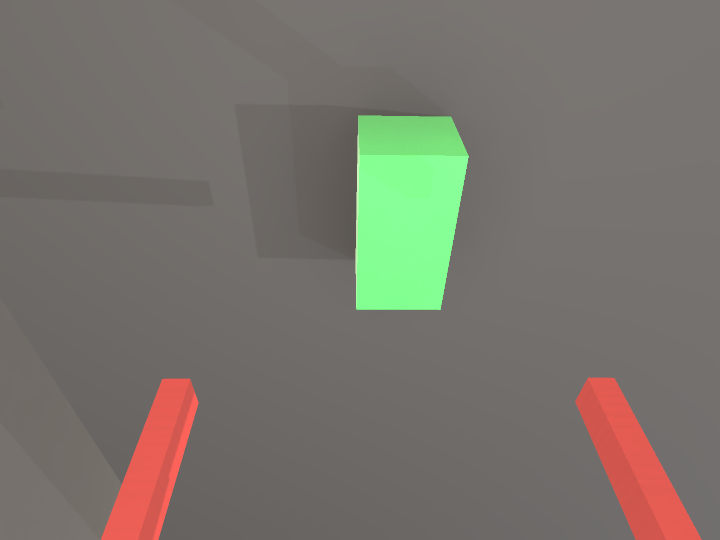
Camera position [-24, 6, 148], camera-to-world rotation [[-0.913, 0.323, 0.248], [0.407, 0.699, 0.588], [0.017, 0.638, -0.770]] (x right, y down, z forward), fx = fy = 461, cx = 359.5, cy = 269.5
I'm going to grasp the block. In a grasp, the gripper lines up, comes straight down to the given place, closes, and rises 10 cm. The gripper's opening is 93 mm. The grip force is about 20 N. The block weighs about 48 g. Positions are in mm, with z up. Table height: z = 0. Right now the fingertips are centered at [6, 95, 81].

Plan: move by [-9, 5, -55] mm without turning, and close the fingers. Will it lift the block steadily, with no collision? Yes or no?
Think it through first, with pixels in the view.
Open fingertips: [269, 249] and [546, 251]
Their height above the table: 25 mm
Way in: clear.
The fingers overlap it by 3 mm from their tips.
Width at the pads: 29 mm
Once gripped, the pads press on it head-on.
Weight: about 48 g
Center of mass: [401, 217], 6 mm horizontally from the middle of where it's gripped
The pads can hold that.
Answer: Yes
